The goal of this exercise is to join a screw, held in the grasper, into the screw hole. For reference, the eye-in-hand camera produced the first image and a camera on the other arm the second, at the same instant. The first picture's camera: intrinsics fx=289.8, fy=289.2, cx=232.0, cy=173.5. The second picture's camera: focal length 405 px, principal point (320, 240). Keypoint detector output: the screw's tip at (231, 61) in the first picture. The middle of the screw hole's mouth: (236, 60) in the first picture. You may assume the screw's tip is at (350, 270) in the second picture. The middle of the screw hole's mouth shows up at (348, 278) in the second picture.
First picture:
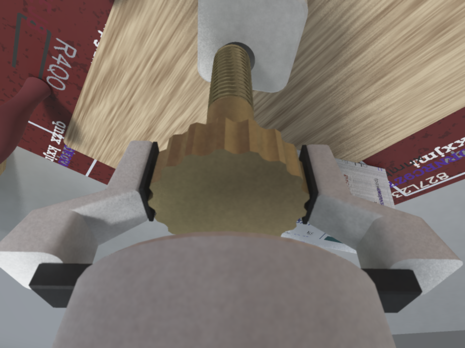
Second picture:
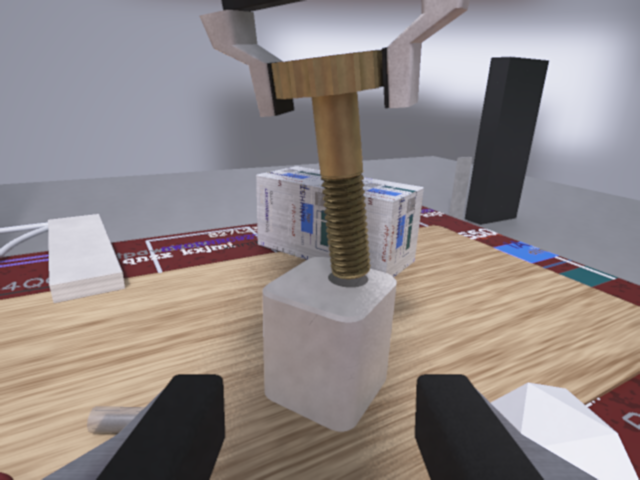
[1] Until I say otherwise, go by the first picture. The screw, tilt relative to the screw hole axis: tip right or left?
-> Left

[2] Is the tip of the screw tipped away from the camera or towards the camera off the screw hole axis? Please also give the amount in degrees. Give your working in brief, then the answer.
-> Tip at (231, 61)
50 mm back along its center line: (230, 116)
If it were straight, that would be at (217, 125)
The difference has a component of 10.8 px towards the camera
At about 1.76 px/mm, that's 10.8 / 1.76 = 6.1 mm
Its tail end leans asin(6.1 / 50) = 7° that way, so its tip points away from the camera
So: 7 deg away

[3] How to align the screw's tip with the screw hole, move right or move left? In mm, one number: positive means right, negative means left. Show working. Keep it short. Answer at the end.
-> Tip at (231, 61), screw hole at (236, 60)
Gap along the axis ≈ 5.7 mm
Pushed straight in, it lands at (232, 56)
Its miss has a component of 4.2 px left
Scale that way ≈ 1.82 px/mm
Offset = 4.2 / 1.82 = 2.3 mm
So: 2.3

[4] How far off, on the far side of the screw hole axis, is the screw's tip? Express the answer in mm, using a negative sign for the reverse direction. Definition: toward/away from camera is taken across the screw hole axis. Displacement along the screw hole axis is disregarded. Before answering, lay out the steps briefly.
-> The first picture: tip at (231, 61), screw hole at (236, 60)
The second picture: tip at (350, 270), screw hole at (348, 278)
Let g be the gap along the axis, d the offset away from the first picture's camera, and s the offset to the right in the first picture
s ≈ -2.3 mm
In the first picture it looks 1.5 mm out along the axis: 0.52 g + 0.85 d + 0.01 s = 1.5
In the second picture it looks 4.0 mm out along the axis: 0.9 g + 0.38 d + 0.22 s = 4.0
Solving: g = 5.7 mm, d = -1.7 mm
So: -1.7

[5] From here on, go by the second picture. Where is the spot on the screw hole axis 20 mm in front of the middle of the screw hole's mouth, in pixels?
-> (350, 241)

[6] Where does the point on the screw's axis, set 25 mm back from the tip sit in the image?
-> (346, 223)

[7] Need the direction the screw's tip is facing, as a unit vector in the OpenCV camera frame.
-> [0.11, 0.91, 0.39]

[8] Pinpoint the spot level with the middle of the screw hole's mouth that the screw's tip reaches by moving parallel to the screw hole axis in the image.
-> (350, 280)
